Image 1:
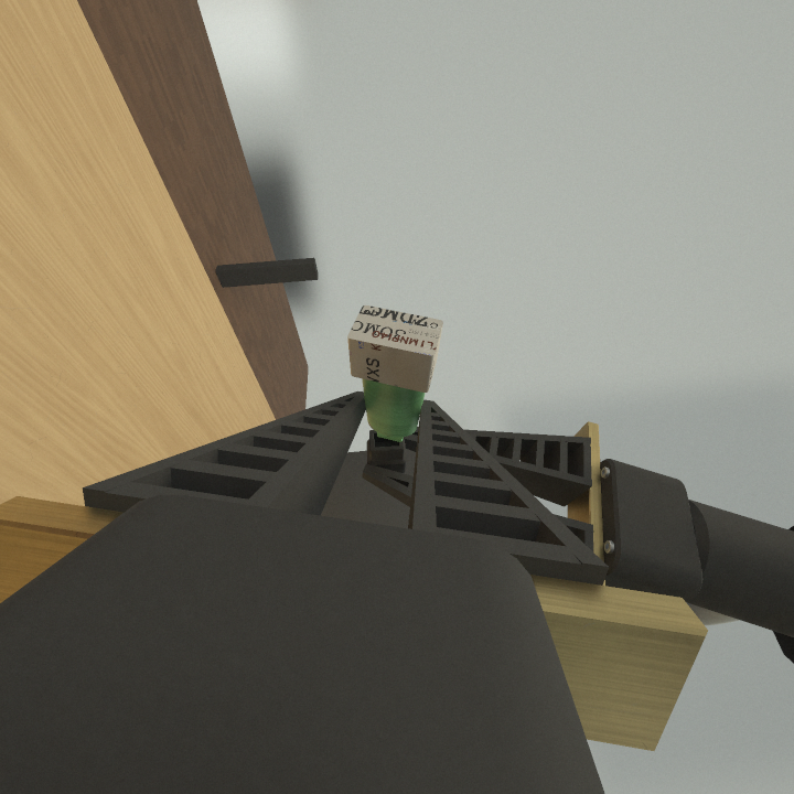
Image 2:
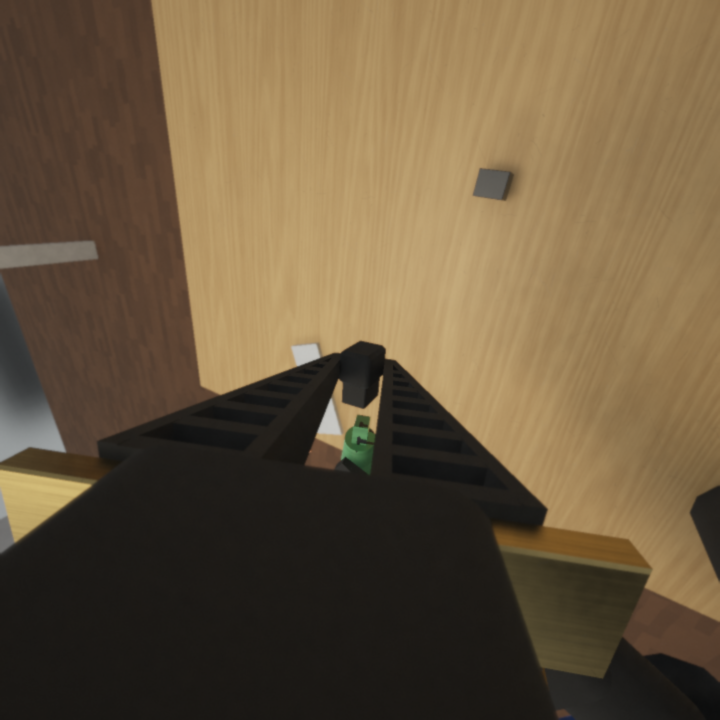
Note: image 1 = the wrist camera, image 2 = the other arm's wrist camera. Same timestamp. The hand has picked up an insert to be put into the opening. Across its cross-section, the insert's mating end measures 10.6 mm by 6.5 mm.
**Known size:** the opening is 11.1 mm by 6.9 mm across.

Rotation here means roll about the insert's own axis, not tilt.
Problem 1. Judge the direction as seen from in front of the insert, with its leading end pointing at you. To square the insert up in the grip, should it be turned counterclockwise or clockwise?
Clockwise
